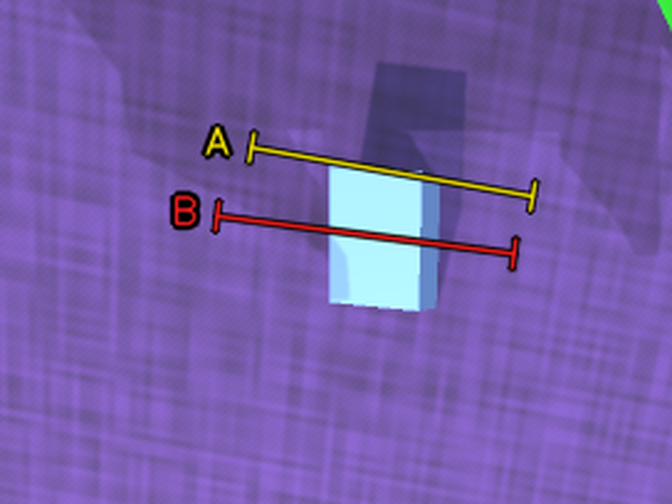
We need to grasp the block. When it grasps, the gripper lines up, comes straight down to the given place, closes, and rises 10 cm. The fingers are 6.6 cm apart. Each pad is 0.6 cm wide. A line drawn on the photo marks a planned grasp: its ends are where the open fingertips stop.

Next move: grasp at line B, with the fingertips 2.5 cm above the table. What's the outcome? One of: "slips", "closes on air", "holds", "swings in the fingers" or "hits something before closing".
closes on air
